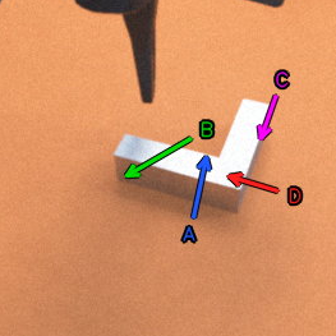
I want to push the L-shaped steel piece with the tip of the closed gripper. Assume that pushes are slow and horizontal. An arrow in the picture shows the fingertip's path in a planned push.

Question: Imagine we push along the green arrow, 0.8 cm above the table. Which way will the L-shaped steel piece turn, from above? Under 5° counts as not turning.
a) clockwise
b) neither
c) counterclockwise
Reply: c
